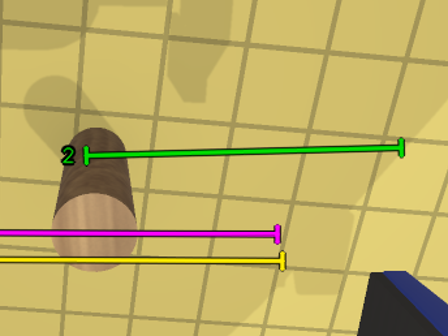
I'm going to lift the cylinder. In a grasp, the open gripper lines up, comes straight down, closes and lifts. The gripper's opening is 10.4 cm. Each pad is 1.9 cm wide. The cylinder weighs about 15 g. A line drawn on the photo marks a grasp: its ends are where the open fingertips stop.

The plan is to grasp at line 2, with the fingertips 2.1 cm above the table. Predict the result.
A finger hits the cylinder on the way in.
